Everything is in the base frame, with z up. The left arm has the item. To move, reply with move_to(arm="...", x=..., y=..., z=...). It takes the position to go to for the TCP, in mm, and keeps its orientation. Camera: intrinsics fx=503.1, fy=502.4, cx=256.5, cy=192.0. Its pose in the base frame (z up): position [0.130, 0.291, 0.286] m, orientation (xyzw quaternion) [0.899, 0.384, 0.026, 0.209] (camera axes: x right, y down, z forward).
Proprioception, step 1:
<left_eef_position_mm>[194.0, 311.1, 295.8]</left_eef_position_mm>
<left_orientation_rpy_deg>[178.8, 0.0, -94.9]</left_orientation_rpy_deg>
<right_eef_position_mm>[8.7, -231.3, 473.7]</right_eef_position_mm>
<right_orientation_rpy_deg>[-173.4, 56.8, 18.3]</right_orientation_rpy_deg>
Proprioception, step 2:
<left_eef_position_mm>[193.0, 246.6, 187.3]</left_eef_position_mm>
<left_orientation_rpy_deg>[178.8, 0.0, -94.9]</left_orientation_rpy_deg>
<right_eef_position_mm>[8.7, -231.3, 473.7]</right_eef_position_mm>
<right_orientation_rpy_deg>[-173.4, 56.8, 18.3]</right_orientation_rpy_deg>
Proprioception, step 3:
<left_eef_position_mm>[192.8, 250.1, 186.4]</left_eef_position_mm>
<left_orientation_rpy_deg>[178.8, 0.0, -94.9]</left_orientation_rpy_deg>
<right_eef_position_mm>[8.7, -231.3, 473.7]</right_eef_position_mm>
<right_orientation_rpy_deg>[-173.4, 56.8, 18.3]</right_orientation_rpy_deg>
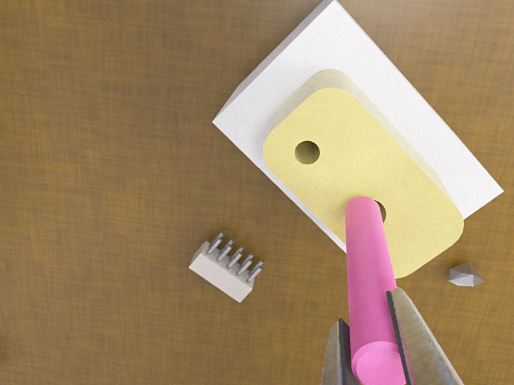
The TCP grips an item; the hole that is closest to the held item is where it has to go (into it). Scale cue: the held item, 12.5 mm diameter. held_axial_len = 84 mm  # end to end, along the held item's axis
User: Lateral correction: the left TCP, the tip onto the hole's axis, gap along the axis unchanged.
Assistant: move_to(arm="left", x=197.4, y=249.6, z=186.4)

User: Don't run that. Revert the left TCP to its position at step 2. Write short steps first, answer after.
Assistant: Now at [192.8, 250.1, 186.4]
Move by [0.2, -3.5, 0.9]
x: 192.8 + 0.2 = 193.0
y: 250.1 - 3.5 = 246.6
z: 186.4 + 0.9 = 187.3
So: move_to(arm="left", x=193.0, y=246.6, z=187.3)

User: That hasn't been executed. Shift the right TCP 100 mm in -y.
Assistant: move_to(arm="right", x=8.7, y=-331.3, z=473.7)
